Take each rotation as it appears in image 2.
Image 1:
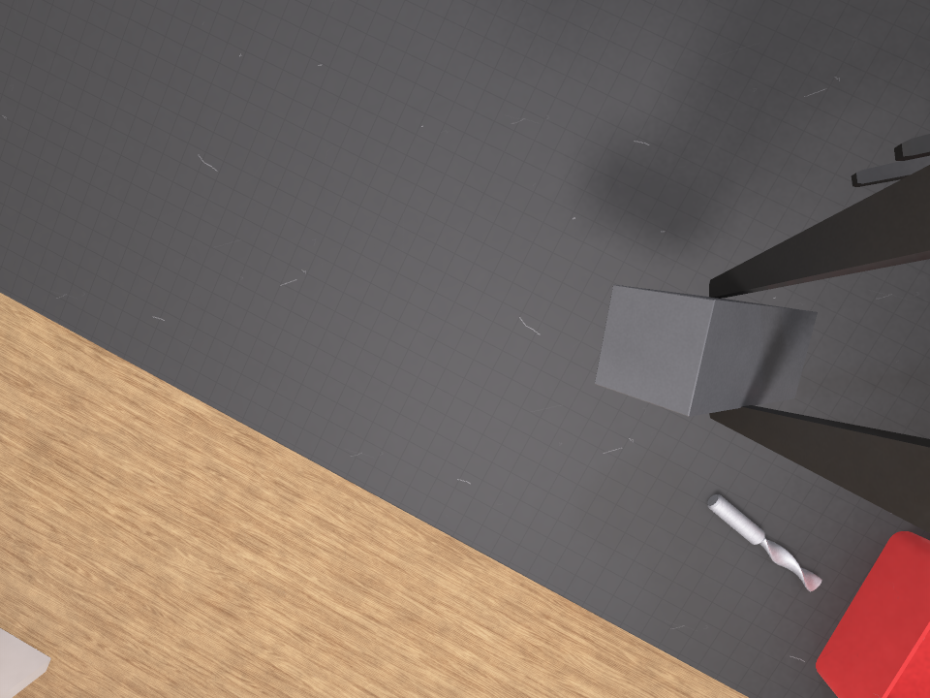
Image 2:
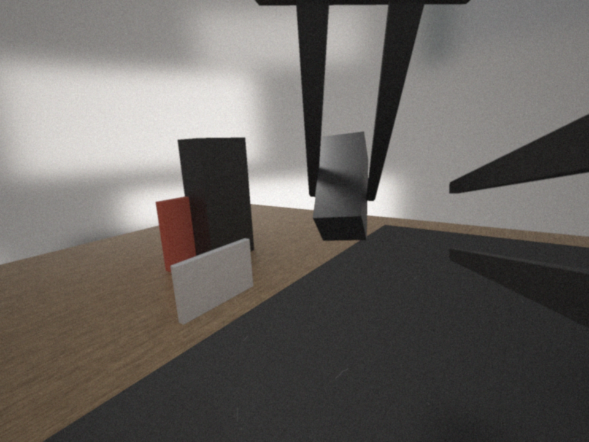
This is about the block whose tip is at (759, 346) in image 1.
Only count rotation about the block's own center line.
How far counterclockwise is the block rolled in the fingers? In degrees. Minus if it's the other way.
12.9
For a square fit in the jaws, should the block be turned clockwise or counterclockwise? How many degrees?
12.9 degrees clockwise
